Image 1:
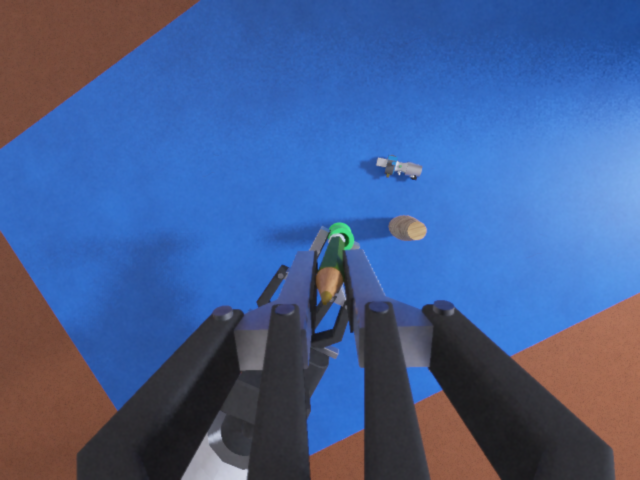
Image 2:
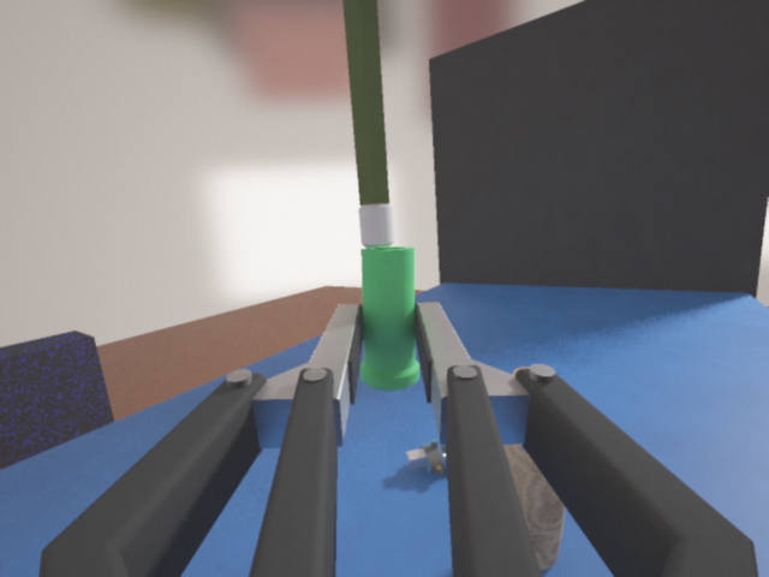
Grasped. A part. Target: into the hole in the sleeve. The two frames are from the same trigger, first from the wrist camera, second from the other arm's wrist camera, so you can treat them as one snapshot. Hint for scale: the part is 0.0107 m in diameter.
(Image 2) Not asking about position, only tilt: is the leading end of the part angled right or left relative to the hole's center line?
right

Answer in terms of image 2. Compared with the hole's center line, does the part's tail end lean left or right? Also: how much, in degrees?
3 degrees left

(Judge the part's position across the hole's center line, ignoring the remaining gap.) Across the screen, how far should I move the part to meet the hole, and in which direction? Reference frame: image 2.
3.0 mm to the right

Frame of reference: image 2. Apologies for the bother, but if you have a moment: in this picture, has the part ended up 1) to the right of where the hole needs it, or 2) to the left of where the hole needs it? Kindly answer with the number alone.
2

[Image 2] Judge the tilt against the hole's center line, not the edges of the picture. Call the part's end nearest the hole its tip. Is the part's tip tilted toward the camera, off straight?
No.

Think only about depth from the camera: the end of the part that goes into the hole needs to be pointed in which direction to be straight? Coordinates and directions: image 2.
Toward the camera
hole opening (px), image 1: (341, 240)
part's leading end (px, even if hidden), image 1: (336, 240)
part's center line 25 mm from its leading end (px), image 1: (335, 245)
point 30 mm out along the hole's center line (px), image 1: (343, 246)
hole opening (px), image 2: (387, 248)
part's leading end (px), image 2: (377, 246)
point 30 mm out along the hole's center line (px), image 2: (385, 150)
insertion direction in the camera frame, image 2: [0.02, 0.98, 0.18]
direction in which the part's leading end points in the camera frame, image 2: [0.07, 0.97, 0.21]
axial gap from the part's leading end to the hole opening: 0.9 mm
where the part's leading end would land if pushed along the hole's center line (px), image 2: (377, 248)
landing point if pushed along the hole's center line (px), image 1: (336, 240)

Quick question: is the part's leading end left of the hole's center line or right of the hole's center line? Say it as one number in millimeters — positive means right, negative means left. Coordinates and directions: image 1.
-3.4

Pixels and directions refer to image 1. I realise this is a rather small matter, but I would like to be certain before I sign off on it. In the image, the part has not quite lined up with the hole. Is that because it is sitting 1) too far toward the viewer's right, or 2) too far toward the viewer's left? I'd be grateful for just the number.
2
